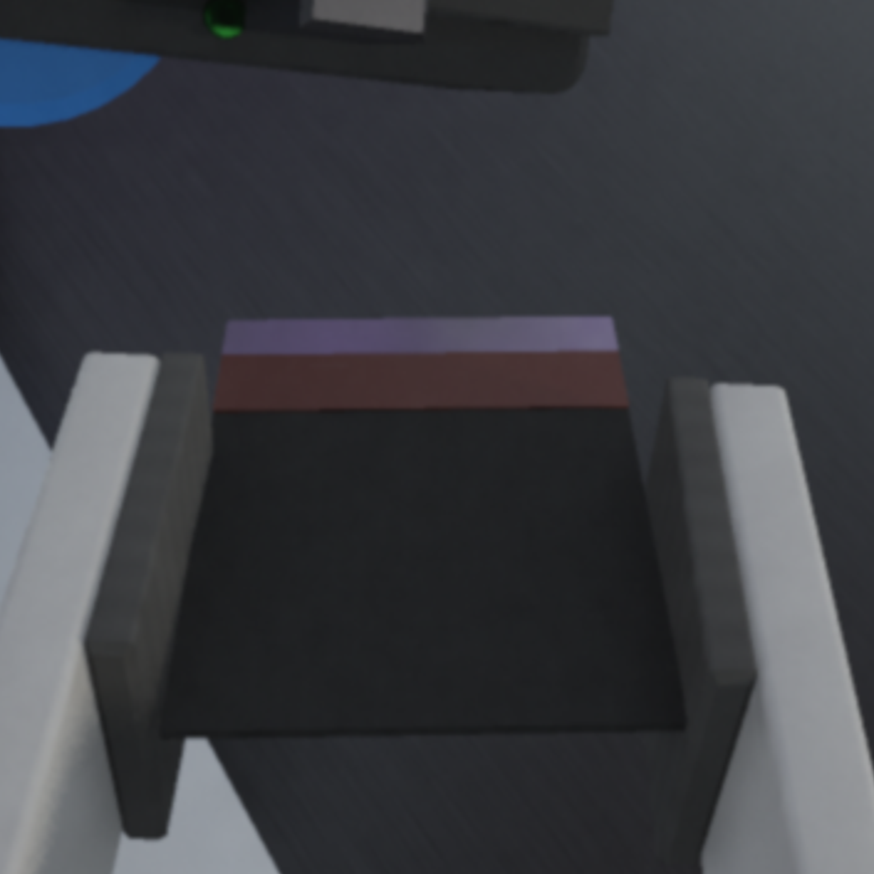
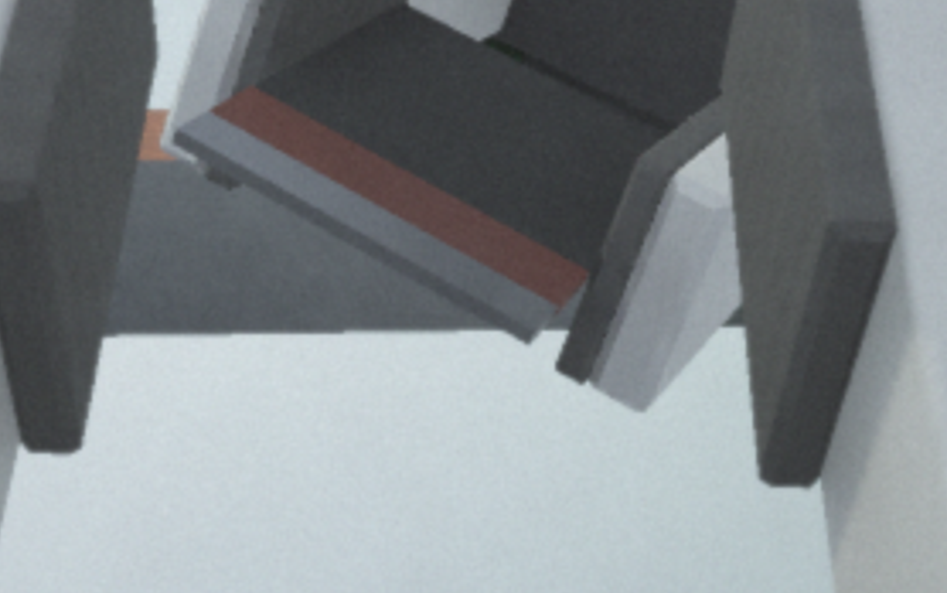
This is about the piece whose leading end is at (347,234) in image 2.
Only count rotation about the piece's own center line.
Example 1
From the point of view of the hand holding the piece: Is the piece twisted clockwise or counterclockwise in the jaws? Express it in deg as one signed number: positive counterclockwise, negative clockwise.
2

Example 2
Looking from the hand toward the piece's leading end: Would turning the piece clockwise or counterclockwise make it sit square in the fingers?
Clockwise
